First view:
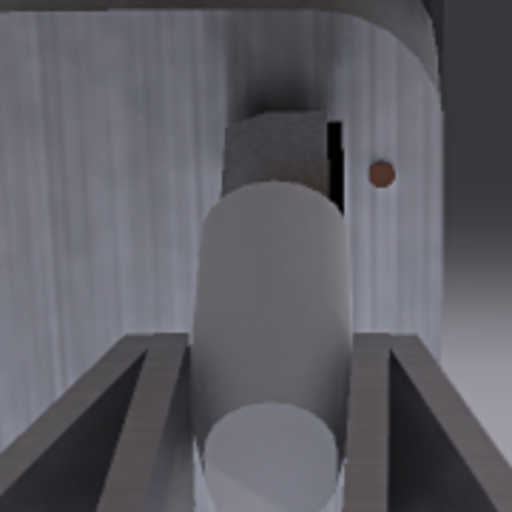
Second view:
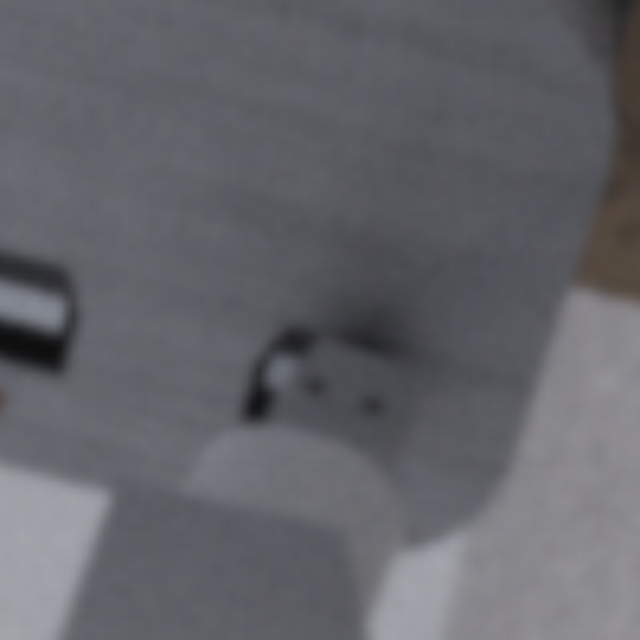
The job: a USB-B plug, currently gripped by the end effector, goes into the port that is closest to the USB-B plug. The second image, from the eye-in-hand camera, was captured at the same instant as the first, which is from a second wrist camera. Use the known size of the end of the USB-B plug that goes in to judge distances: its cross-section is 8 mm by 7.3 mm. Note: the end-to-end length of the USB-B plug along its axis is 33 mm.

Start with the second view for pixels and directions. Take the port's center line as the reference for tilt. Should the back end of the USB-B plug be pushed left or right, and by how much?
Right, 8.7°

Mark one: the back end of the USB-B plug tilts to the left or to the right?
left

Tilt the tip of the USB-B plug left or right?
Left

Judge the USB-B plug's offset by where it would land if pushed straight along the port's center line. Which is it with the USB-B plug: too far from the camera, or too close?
Too close to the camera, 0.8 mm.

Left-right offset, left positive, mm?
-2.1 mm

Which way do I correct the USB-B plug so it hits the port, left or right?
left

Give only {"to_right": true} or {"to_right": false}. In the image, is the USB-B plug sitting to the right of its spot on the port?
{"to_right": true}
